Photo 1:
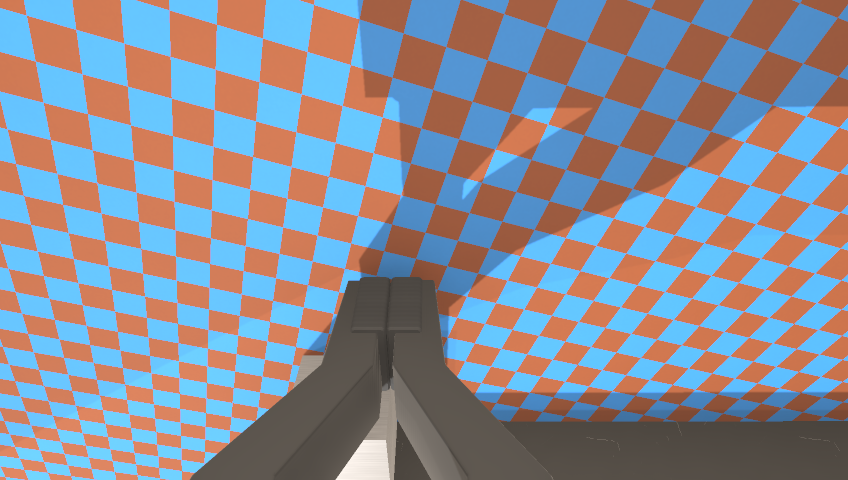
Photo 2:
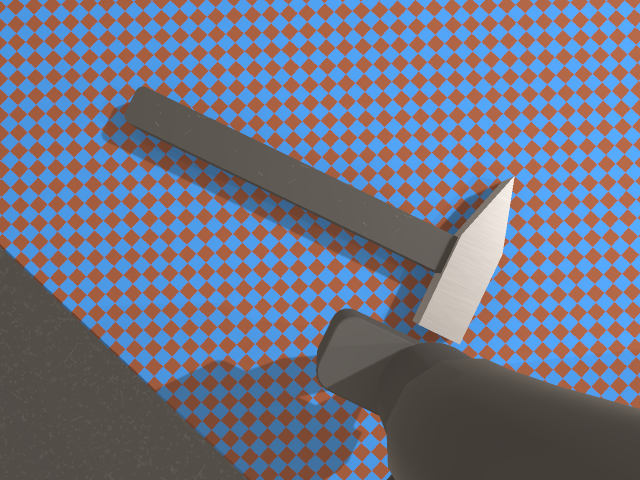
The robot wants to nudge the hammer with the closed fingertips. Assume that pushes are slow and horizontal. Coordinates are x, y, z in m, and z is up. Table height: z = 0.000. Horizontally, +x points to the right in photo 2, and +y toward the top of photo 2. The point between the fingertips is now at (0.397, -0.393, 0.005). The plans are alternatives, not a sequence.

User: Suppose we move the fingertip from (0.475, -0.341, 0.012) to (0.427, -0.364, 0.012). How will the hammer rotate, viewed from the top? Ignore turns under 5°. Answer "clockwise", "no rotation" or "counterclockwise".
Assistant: clockwise

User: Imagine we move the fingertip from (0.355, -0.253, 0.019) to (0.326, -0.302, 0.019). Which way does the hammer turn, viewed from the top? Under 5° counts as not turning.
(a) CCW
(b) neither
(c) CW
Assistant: a

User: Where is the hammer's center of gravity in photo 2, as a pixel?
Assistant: (443, 259)

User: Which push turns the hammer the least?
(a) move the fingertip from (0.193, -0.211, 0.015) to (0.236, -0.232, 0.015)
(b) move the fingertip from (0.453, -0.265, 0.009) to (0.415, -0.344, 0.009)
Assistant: (a)

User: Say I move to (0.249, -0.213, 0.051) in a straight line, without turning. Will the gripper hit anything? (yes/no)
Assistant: no

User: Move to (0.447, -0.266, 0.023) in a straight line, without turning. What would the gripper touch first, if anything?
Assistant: The hammer

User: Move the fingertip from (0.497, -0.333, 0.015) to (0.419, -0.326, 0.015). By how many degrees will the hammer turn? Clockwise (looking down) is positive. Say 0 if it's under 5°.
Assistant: 0

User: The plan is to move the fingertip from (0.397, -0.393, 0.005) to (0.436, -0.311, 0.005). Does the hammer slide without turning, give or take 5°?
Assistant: Yes

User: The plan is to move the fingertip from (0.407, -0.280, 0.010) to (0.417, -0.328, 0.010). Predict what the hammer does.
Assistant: It slides, and turns counterclockwise by about 25° (seen from above).

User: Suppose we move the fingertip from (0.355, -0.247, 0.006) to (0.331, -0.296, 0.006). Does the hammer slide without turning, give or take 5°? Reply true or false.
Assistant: false

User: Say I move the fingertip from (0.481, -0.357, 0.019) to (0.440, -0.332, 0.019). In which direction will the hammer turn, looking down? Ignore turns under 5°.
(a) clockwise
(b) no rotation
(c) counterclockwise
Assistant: b

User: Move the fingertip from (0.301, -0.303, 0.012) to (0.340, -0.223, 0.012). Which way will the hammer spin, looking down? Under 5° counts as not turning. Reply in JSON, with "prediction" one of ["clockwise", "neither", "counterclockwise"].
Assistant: {"prediction": "clockwise"}

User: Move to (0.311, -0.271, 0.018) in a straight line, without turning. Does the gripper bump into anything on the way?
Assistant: Yes

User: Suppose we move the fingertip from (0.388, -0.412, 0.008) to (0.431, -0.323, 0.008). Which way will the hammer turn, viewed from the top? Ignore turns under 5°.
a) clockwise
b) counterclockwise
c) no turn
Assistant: c
